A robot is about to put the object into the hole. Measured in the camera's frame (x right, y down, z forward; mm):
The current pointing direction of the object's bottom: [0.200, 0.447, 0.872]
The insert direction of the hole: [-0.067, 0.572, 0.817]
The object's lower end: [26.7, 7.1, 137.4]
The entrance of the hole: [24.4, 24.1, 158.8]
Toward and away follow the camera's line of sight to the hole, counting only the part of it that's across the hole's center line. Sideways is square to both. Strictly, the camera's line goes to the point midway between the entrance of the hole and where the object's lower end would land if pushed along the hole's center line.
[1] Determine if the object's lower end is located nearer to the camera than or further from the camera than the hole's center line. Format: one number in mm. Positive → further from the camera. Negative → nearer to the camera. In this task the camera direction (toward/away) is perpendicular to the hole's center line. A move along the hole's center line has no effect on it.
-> 2

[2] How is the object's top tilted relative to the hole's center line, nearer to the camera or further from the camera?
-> Nearer

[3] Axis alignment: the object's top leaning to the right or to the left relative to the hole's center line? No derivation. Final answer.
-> Left
